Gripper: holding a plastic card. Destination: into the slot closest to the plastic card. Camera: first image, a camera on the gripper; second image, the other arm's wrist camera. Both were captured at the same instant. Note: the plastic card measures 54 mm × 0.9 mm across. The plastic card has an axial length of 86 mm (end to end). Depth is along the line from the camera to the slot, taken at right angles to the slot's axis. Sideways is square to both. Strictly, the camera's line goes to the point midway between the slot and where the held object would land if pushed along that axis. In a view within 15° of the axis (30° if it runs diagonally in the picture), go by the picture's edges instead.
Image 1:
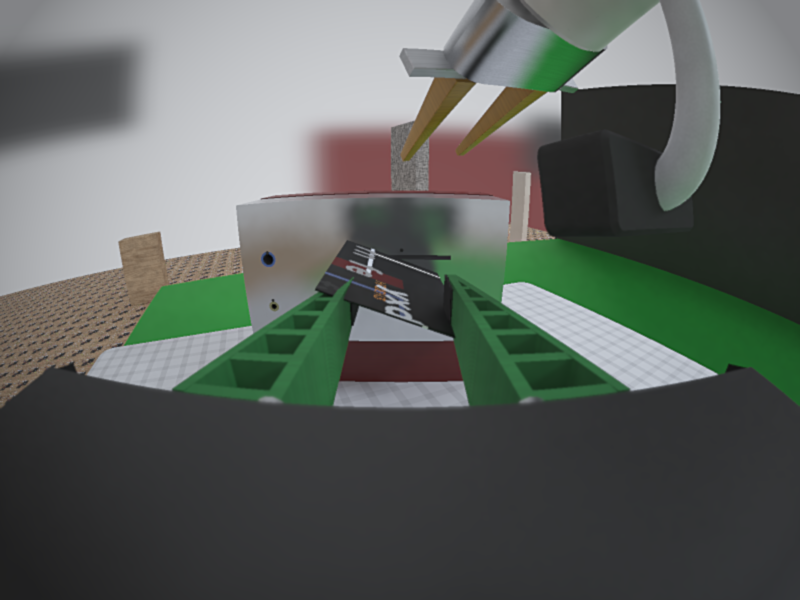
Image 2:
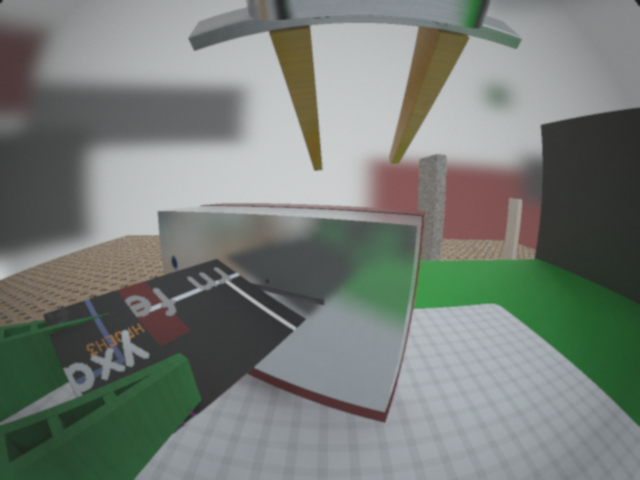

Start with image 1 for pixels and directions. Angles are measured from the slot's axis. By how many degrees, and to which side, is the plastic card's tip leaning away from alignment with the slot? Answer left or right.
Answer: 2 degrees, left
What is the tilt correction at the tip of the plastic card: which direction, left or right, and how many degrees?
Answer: Right, 2°
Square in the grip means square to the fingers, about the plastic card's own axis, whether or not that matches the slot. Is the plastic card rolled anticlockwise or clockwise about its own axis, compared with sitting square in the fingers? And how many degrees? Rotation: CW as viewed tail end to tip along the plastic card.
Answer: Clockwise, 21°
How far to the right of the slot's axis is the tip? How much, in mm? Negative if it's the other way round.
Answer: -5.0
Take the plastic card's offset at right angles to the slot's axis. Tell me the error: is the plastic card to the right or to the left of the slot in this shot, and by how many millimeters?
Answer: To the left, 5.0 millimeters
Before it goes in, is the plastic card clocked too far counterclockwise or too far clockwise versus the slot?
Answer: clockwise
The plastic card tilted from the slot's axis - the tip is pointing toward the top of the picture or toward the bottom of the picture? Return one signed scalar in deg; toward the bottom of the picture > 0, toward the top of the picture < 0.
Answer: 1
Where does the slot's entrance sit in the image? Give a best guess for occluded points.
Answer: [401, 257]
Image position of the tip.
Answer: [392, 257]
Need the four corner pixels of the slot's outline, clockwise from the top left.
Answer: [352, 255], [451, 255], [450, 259], [352, 259]
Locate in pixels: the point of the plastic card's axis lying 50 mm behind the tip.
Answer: [394, 283]
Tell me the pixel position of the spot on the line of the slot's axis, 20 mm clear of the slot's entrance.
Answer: [401, 266]
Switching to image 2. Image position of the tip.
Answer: [256, 287]
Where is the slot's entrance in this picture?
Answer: [268, 289]
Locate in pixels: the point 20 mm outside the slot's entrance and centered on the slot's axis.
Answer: [238, 305]
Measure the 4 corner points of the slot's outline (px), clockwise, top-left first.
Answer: [225, 275], [324, 299], [324, 305], [225, 280]
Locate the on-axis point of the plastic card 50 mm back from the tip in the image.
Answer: [165, 333]
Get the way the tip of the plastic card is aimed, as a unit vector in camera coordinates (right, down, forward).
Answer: [0.40, -0.17, 0.90]
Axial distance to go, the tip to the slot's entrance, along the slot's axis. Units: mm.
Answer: 1.9 mm
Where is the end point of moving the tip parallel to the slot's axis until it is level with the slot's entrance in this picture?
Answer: [259, 286]
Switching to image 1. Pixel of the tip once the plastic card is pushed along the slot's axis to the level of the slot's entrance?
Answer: [392, 256]
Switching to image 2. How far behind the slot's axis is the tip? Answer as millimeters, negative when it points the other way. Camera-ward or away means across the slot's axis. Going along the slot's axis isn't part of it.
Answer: 3.9
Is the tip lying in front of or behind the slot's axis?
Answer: Behind
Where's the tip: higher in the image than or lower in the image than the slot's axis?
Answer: Higher
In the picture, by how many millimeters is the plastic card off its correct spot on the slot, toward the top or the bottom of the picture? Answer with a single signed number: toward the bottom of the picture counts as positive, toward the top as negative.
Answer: -3.3 mm
